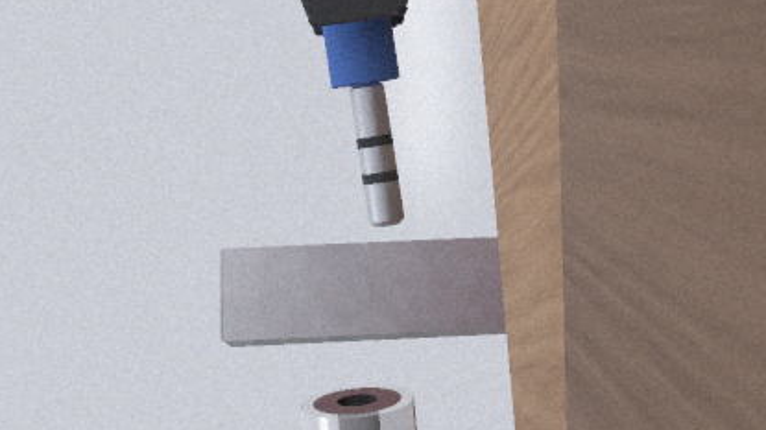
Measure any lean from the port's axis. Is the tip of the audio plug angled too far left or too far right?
Too far right
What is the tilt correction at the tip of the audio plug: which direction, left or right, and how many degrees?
Left, 4°
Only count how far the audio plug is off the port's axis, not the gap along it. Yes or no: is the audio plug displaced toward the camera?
No
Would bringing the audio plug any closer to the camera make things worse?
No
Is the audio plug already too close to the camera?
No
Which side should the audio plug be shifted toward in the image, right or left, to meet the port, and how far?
Left, 4.3 mm
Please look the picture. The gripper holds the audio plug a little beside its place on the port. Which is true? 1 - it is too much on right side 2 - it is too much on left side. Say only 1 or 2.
1
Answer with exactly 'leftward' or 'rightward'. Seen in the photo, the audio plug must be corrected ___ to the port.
leftward
